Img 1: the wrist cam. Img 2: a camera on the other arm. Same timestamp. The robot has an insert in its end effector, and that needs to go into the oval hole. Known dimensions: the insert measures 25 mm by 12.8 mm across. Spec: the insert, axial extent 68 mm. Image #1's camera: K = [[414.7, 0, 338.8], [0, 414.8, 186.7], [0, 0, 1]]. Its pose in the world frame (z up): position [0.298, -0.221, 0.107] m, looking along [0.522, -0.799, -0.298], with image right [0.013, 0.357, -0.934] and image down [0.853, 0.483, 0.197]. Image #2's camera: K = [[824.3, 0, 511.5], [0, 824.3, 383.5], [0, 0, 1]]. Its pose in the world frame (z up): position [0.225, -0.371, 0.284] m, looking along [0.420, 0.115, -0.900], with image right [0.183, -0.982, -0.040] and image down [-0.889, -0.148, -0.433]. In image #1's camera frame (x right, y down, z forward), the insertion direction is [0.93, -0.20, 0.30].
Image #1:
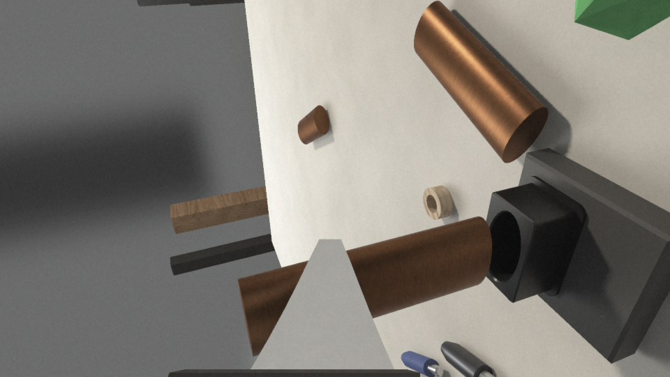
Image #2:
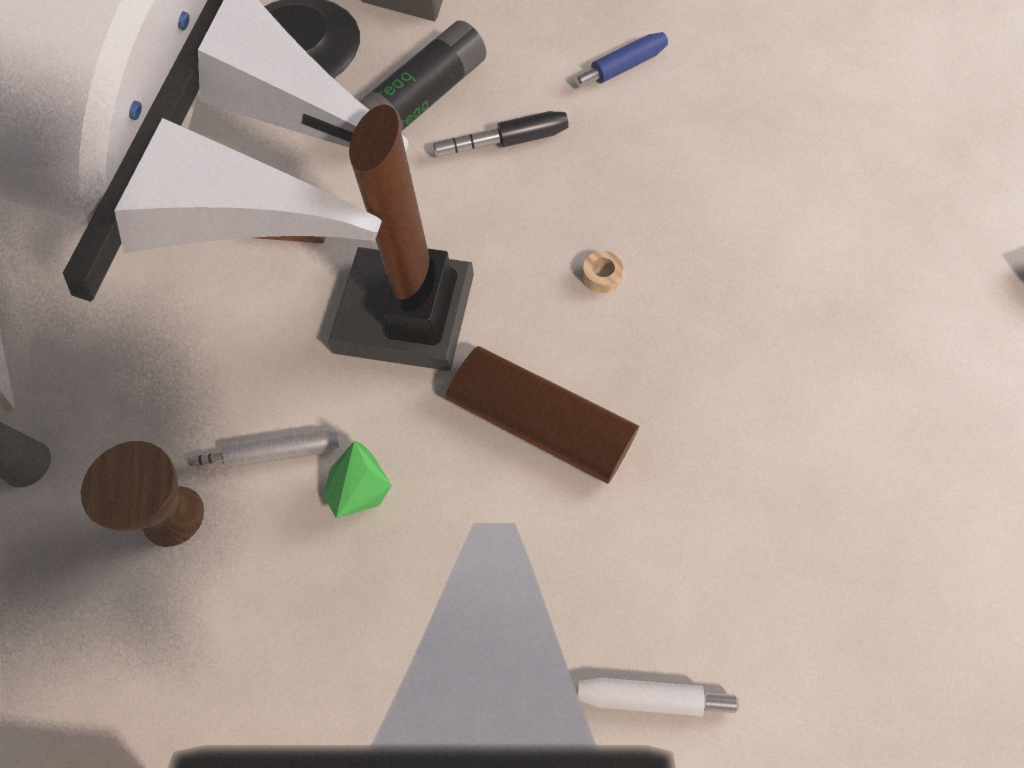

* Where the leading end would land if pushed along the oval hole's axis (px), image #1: (503, 244)
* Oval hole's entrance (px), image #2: (415, 281)
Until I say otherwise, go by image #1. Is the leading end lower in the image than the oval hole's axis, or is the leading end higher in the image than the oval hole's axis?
Higher
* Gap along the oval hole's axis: 10.0 mm
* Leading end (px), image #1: (475, 252)
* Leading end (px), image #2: (410, 269)
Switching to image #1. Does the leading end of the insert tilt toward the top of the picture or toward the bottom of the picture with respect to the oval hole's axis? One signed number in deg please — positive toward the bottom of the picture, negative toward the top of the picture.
0.0
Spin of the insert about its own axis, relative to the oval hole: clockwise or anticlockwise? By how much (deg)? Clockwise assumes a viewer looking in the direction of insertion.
Clockwise, 1.9°
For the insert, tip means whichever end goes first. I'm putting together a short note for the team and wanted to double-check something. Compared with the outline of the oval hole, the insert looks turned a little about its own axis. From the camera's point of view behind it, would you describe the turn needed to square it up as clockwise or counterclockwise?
Counterclockwise
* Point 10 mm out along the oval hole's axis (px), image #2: (411, 266)
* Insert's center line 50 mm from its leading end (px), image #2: (385, 178)
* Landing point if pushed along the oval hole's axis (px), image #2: (414, 285)
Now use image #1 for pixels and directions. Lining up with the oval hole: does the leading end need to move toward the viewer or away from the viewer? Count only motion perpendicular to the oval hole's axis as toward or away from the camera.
Away
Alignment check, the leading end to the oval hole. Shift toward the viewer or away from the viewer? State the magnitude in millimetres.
Away, 1.4 mm
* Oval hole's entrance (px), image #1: (502, 248)
